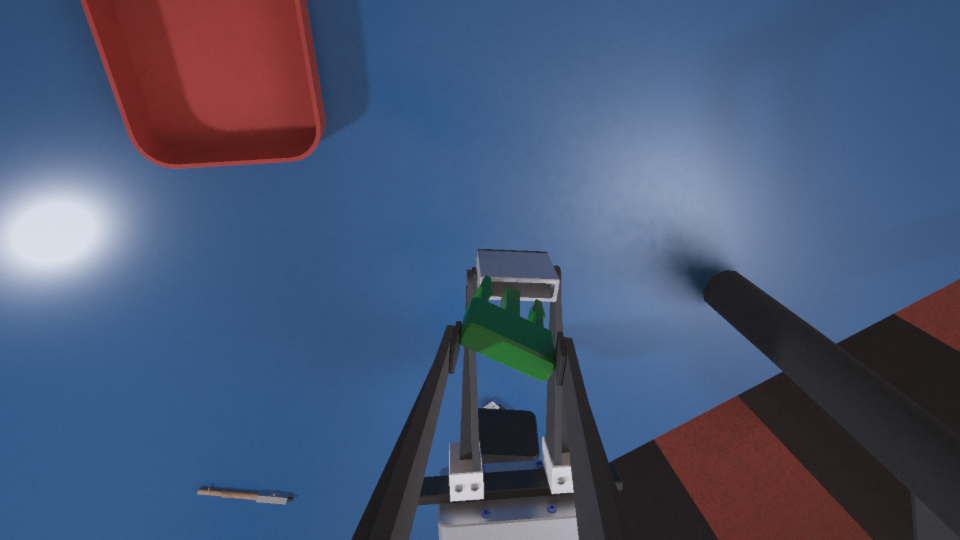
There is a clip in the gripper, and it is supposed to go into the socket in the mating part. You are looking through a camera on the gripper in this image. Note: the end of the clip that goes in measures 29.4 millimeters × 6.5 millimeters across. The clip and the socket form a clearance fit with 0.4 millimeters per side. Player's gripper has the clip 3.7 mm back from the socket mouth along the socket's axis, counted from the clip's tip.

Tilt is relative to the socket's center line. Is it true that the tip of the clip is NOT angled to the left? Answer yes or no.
yes
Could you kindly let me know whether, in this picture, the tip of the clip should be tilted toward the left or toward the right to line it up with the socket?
The tip should be tilted toward the left.
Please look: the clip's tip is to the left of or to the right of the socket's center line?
Left
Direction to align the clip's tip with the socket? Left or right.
Right
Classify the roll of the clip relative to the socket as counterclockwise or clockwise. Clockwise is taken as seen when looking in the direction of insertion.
Clockwise
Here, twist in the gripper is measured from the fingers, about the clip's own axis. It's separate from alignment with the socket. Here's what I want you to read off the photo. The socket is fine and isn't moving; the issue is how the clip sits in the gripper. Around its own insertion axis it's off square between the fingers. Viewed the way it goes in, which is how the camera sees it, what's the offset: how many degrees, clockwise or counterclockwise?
21 degrees clockwise
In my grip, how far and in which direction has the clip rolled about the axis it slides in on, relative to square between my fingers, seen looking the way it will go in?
21° clockwise
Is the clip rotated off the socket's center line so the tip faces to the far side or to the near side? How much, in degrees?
8° to the far side
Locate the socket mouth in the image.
[519, 289]
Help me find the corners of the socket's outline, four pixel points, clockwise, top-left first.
[484, 281], [555, 283], [552, 298], [483, 296]
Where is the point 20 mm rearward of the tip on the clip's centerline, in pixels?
[509, 316]
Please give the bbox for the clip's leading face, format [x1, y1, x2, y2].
[478, 275, 542, 313]
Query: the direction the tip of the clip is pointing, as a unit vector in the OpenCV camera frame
[0.08, -0.36, 0.93]
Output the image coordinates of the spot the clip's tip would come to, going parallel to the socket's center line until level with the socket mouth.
[509, 290]
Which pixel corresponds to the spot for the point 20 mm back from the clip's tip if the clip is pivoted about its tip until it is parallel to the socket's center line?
[516, 320]
